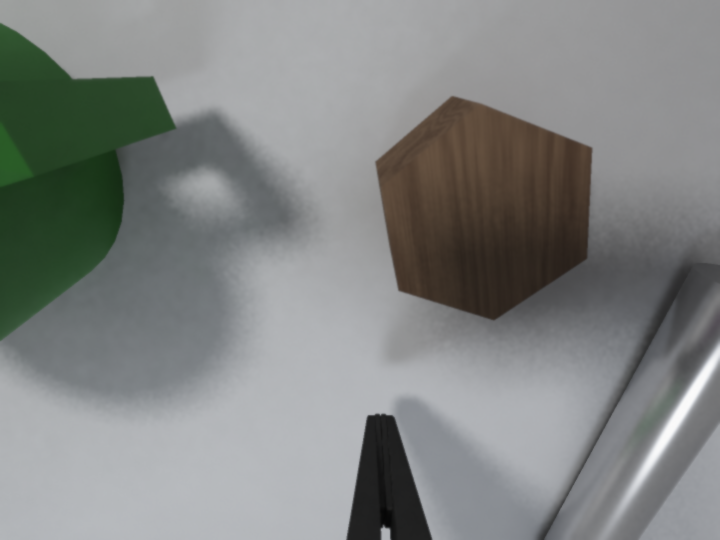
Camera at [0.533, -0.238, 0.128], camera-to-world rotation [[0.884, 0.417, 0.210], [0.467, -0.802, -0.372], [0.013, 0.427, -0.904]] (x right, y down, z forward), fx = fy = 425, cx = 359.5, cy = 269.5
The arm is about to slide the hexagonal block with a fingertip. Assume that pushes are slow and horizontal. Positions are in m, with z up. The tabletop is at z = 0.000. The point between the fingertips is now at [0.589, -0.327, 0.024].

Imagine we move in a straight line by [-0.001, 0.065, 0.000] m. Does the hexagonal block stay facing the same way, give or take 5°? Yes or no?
No

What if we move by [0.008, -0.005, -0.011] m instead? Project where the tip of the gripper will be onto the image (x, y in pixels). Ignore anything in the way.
[390, 417]

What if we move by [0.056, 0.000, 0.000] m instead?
[517, 477]

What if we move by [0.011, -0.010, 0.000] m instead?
[394, 453]

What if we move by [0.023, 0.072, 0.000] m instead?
[576, 278]

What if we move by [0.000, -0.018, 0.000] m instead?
[353, 459]

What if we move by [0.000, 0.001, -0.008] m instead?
[380, 402]
